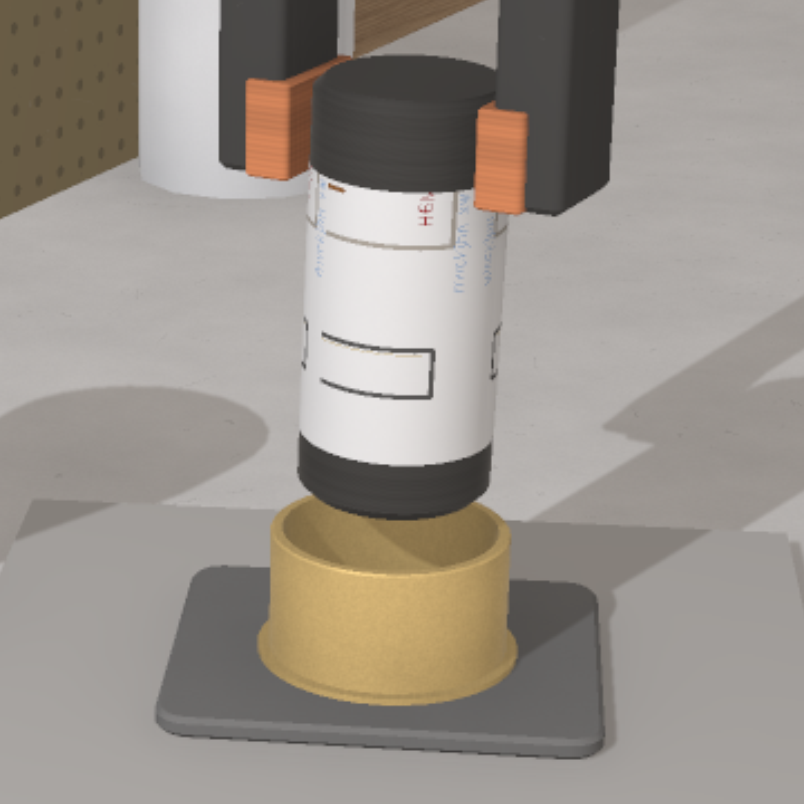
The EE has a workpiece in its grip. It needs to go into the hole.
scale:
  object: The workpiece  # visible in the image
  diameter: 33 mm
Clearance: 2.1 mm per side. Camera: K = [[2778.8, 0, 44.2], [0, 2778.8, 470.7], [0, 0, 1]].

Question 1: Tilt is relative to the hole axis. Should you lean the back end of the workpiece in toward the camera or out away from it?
away

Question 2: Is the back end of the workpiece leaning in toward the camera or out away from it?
toward

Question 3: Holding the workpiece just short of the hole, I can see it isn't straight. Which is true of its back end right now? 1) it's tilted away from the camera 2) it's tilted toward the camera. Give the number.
2

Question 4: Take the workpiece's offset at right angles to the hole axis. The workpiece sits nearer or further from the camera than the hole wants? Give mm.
Further, 3.8 mm.

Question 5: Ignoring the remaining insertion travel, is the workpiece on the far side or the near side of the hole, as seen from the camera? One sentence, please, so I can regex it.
It is on the far side.
